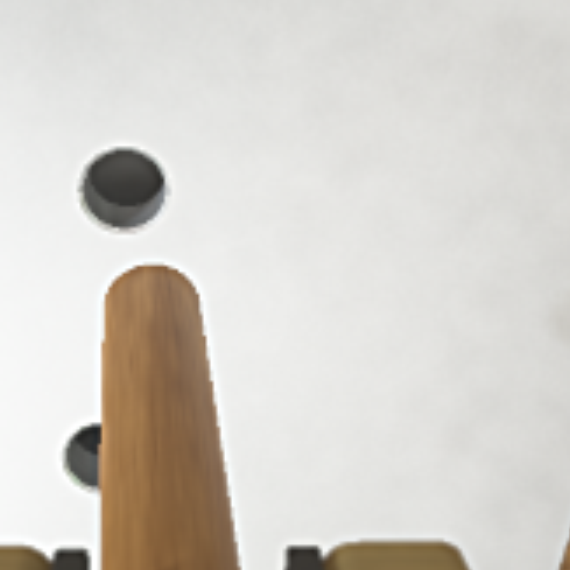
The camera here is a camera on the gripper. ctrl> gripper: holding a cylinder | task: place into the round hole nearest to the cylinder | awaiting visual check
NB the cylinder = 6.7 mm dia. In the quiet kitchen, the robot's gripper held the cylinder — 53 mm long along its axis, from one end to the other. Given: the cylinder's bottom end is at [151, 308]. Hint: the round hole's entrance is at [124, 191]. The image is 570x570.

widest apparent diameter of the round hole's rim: 83 px
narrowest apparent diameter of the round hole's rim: 78 px
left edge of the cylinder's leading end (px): [103, 304]
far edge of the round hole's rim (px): [120, 229]
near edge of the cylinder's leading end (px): [157, 263]
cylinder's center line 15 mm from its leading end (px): [159, 417]
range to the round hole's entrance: 11.7 cm
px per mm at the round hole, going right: 10.5
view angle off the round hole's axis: 17.1°
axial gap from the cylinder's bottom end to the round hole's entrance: 35 mm
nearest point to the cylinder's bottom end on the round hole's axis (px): [102, 340]
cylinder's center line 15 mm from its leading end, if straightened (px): [146, 409]

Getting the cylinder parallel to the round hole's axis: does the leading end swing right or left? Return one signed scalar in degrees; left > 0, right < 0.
-3.0

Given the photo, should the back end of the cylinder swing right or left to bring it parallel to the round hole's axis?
left

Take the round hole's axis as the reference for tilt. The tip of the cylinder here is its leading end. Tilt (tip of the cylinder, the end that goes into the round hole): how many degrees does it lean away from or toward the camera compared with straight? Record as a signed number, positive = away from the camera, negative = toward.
-1.6°

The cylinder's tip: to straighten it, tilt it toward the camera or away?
Away, by 1.6°.

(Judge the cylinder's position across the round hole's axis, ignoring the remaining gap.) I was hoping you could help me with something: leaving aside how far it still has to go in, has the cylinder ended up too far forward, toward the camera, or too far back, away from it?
forward

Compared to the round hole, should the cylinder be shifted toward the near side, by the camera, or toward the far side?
Toward the far side, 3 mm.
